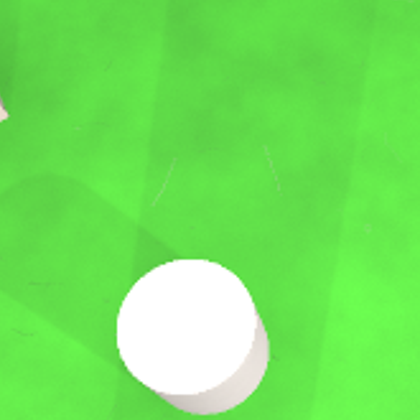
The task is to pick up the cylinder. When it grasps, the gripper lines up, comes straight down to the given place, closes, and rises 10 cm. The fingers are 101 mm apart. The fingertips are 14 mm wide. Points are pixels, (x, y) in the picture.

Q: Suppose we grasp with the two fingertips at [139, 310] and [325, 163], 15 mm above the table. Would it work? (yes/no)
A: no
